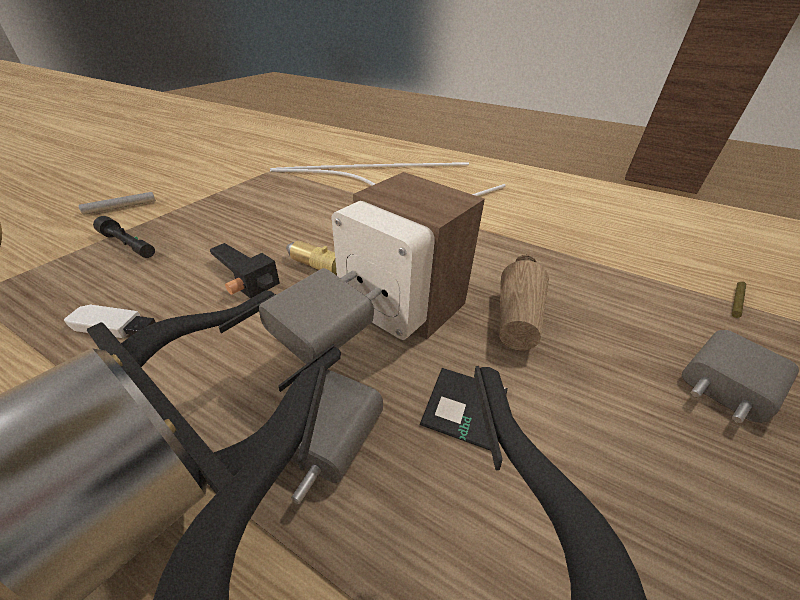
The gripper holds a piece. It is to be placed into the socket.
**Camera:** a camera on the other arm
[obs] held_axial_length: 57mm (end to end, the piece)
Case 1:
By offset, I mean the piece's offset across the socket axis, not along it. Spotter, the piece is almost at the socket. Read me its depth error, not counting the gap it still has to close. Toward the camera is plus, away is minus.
-2 mm
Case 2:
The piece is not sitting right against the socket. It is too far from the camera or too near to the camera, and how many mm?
Too far from the camera, by 2 mm.
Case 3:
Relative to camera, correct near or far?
Near
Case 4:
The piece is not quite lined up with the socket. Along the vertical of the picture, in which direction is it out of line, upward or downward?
Upward
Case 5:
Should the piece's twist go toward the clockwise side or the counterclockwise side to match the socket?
counterclockwise
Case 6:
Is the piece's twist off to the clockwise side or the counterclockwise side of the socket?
clockwise
